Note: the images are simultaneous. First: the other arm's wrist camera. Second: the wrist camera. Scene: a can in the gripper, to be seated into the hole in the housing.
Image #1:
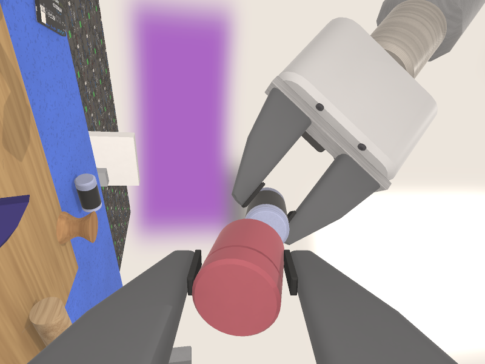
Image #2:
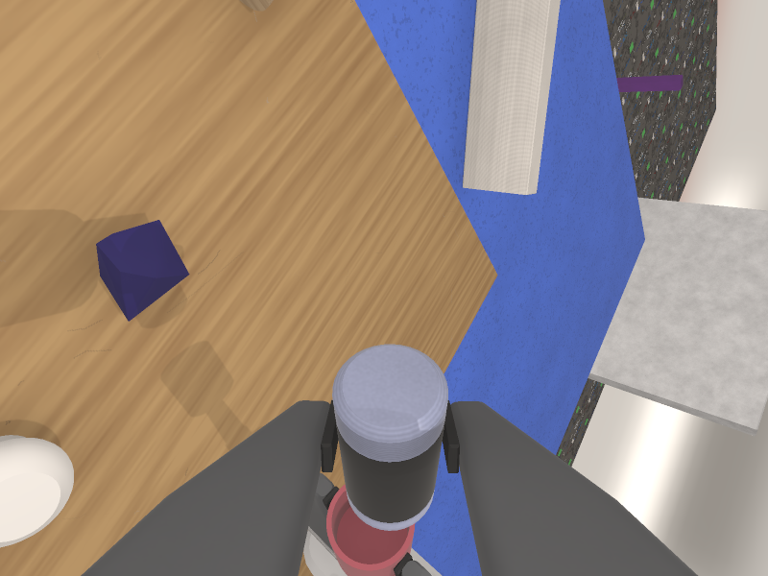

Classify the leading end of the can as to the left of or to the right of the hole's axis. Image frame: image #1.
right
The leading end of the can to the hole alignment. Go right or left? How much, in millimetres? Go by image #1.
left, 4.5 mm
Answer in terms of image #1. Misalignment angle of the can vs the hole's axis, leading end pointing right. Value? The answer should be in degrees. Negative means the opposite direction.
3.4
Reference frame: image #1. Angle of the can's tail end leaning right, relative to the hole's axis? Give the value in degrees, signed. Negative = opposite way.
-3.4
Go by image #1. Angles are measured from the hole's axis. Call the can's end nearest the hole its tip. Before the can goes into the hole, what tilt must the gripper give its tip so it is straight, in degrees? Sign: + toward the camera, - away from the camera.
-5.8°
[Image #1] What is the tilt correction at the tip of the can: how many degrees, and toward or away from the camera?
5.8° away from the camera
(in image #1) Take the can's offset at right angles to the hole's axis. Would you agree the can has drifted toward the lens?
No
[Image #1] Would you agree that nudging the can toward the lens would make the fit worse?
No
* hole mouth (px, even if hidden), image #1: [249, 250]
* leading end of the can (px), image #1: [266, 230]
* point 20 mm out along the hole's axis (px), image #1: [256, 228]
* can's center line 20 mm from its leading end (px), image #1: [266, 217]
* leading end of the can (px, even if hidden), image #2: [390, 487]
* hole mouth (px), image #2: [370, 519]
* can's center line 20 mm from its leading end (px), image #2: [390, 449]
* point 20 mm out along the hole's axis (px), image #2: [368, 500]
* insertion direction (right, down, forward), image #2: [0.01, 0.63, 0.77]
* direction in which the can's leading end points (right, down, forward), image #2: [0.01, 0.72, 0.70]
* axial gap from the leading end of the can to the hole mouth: 28.0 mm
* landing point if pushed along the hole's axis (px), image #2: [389, 516]
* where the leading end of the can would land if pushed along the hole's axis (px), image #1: [259, 262]
